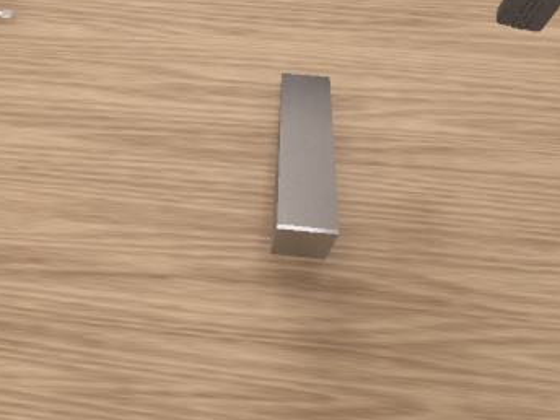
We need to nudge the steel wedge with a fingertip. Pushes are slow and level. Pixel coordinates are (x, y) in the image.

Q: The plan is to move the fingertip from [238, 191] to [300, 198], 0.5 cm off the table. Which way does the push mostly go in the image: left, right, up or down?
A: right

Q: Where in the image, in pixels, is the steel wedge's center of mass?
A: [303, 176]

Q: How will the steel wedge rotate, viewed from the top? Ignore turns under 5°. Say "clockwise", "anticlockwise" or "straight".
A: anticlockwise
